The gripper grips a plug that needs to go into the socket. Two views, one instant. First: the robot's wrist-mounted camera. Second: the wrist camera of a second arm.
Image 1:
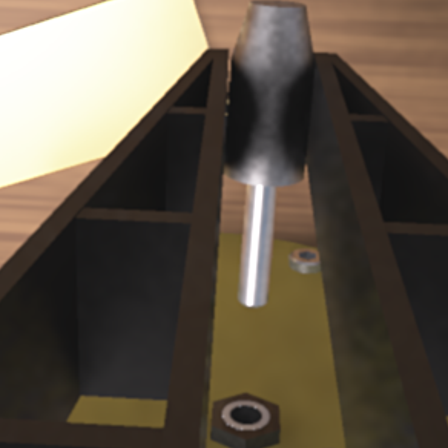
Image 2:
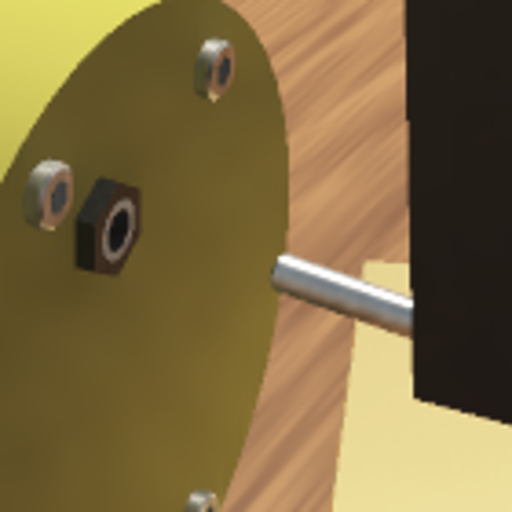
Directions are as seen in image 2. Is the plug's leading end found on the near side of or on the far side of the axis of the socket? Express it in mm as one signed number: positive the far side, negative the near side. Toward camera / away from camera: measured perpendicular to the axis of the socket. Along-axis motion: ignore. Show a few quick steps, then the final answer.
Image 2: tip at [275, 270], socket at [118, 230]
Image 1: tip at [252, 303], socket at [245, 415]
Let g be the gap along the axis, d the offset away from image 2's camera, and s the offset downward in image 2
s ≈ 0.0 mm
In image 2 it looks 16.2 mm out along the axis: 0.91 g + 0.42 d = 16.2
In image 1 it looks 0.0 mm across the axis (right is positive): -0.87 d + 0.49 s = 0.0
Solving: g = 17.8 mm, d = 0.0 mm
Answer: 0.0

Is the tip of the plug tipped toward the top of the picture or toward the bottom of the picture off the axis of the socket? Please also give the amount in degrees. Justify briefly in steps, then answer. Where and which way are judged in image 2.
Tip at [275, 270]
10 mm back along its center line: [365, 302]
If it were straight, that would be at [366, 293]
The difference has a component of 8.3 px toward the bottom of the picture
At about 10.08 px/mm, that's 8.3 / 10.08 = 0.8 mm
Its tail end leans asin(0.8 / 10) = 5° that way, so its tip points toward the top of the picture
Answer: Up, 5 deg
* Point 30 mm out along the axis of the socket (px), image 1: [257, 220]
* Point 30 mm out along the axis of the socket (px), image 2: [385, 299]
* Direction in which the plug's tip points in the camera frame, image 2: [-0.91, -0.30, 0.28]
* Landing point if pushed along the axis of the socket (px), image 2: [118, 229]
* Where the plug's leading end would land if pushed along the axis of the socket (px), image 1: [245, 415]

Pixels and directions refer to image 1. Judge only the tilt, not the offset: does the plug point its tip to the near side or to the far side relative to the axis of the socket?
Near side
